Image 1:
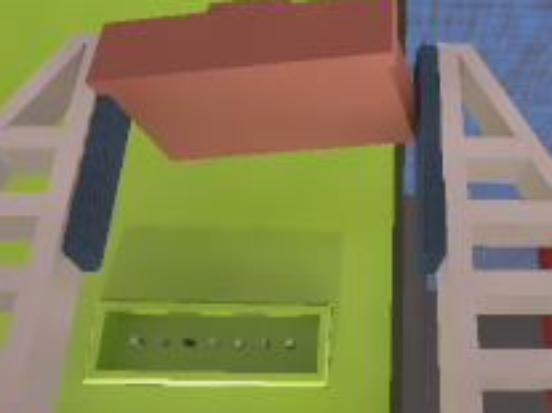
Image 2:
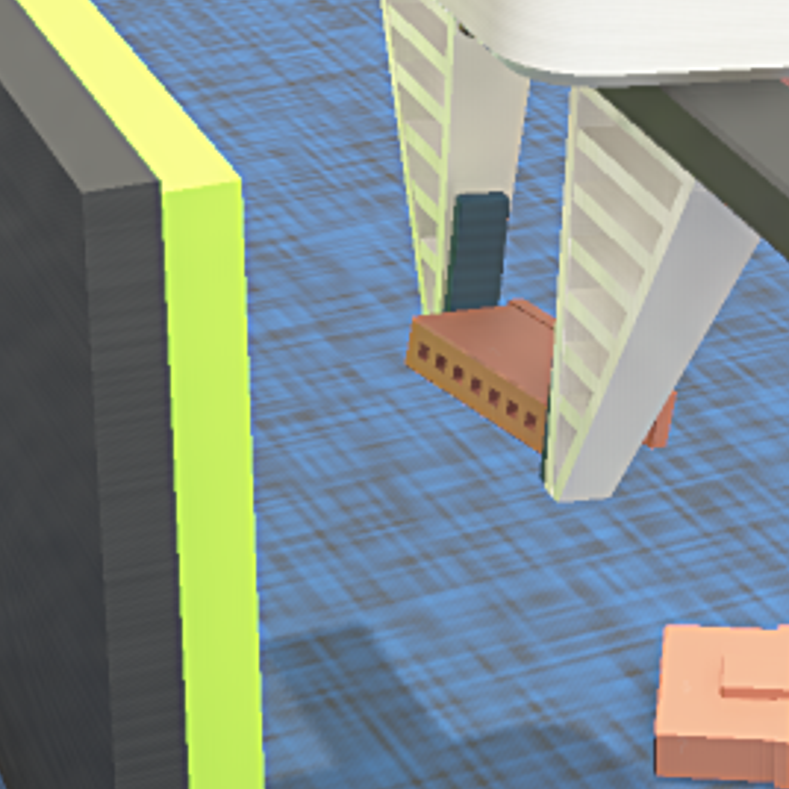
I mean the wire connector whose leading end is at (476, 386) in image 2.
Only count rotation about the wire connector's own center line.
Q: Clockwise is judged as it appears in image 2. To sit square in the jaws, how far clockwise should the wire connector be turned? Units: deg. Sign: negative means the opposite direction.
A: +1.6

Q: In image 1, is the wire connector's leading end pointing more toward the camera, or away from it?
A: away

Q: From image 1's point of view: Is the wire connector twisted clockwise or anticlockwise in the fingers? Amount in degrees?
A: clockwise, 1.6 degrees
